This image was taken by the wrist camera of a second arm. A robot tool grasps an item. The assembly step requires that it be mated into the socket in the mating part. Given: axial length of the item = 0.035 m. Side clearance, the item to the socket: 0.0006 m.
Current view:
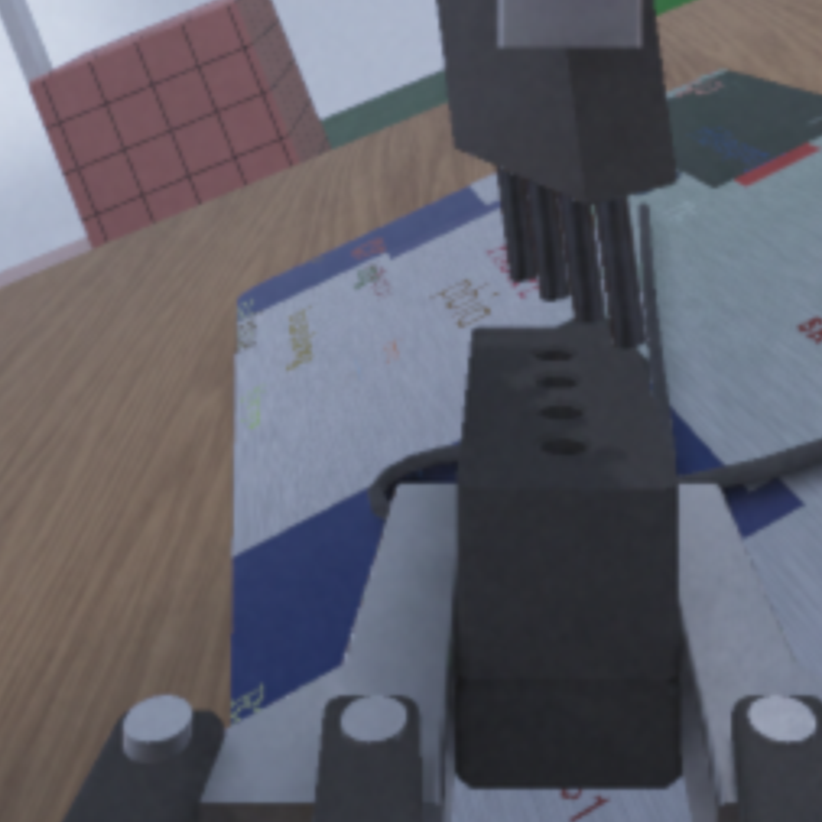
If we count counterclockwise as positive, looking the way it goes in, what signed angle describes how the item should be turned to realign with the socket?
-23°

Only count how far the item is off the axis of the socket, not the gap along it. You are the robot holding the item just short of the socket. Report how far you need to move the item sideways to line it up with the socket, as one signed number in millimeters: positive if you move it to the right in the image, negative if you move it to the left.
-1 mm

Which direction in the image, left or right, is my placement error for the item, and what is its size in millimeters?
Right, 1 mm

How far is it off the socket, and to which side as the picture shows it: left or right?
1 mm to the right

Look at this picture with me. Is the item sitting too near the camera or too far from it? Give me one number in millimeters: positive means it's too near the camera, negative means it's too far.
+1 mm

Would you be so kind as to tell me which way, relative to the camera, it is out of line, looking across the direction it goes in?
Toward the camera

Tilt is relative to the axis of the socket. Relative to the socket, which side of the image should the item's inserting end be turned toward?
Left

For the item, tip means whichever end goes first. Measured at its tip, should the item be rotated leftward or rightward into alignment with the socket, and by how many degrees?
Leftward, 7°

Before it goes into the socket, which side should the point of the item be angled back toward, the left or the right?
It should be angled back toward the left.

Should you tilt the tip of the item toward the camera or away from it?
toward

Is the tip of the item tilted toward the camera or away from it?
away

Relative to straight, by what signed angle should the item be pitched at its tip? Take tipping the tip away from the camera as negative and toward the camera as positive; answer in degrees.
+3°
